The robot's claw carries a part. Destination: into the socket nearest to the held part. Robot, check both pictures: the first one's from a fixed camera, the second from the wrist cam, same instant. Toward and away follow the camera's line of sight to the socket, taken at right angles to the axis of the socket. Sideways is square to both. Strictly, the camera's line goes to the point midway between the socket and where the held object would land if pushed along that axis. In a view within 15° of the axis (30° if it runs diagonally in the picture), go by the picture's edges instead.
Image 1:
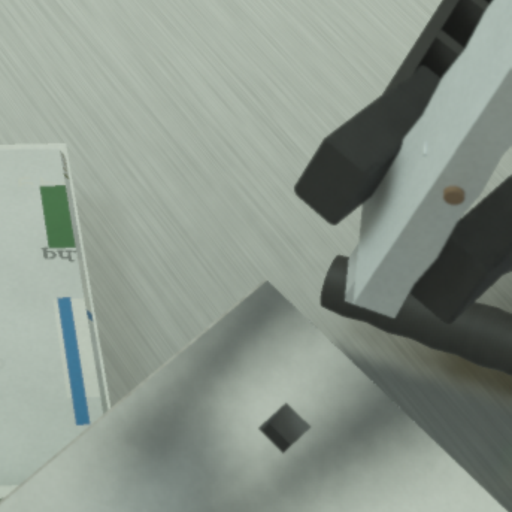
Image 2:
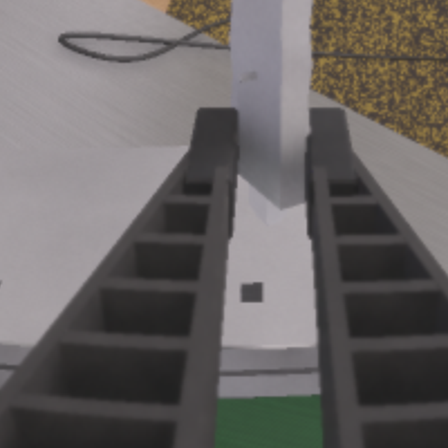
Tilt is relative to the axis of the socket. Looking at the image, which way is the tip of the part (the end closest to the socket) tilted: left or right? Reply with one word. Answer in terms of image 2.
left
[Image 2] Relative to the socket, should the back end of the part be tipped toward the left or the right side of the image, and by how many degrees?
Toward the left side, 3 degrees
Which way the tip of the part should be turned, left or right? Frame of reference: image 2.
It should be turned to the right.
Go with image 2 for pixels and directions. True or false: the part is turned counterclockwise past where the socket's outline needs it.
True
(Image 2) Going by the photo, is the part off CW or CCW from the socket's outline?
It's off 31° CCW.
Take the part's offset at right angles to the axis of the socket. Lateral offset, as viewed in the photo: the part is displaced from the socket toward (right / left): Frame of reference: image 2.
Right
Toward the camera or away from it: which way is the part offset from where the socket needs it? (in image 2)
Toward
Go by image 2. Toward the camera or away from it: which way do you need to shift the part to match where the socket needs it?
Away
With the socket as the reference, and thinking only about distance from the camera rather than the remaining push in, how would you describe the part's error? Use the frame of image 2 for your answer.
Closer to the camera than the target
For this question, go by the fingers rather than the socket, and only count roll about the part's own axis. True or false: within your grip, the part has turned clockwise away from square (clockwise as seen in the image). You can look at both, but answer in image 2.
False
